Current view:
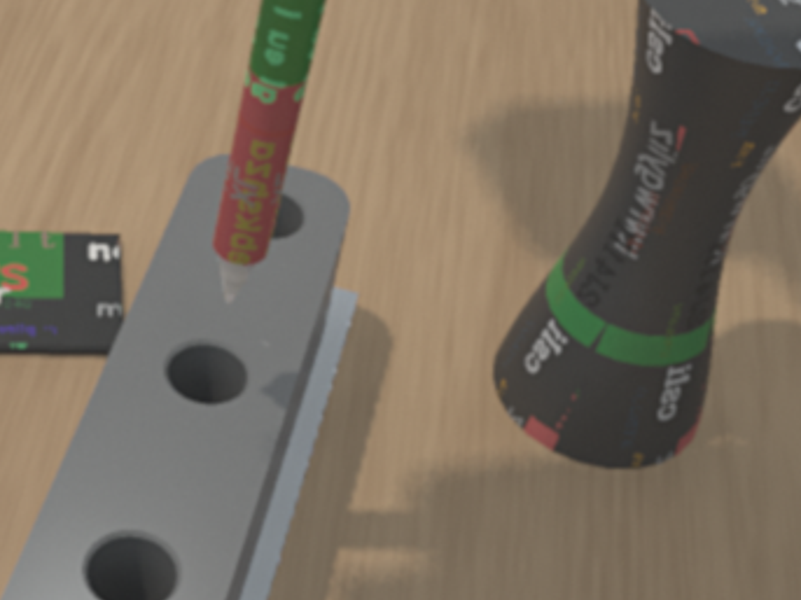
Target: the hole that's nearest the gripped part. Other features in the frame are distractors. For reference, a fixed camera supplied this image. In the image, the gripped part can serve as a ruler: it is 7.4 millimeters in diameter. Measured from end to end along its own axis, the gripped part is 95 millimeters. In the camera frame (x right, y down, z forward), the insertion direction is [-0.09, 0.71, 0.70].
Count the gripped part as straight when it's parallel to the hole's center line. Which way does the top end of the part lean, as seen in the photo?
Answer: Right
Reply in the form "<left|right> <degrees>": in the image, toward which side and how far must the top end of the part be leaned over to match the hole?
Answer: left 2
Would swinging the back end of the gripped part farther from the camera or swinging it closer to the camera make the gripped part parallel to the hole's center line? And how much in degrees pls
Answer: closer, 1 degree
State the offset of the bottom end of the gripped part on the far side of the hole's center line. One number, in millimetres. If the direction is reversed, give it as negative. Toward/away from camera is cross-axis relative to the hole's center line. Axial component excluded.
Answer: -3.2
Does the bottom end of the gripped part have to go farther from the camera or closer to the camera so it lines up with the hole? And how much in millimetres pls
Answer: farther, 3.2 mm
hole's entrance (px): (207,371)
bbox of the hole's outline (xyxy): [167, 341, 247, 402]
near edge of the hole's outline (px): (203,401)
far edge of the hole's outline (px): (212,342)
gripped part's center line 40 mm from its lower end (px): (280,63)
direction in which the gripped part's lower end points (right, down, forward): [-0.13, 0.71, 0.69]
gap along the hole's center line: 17.7 mm
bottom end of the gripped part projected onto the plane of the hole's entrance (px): (214,388)
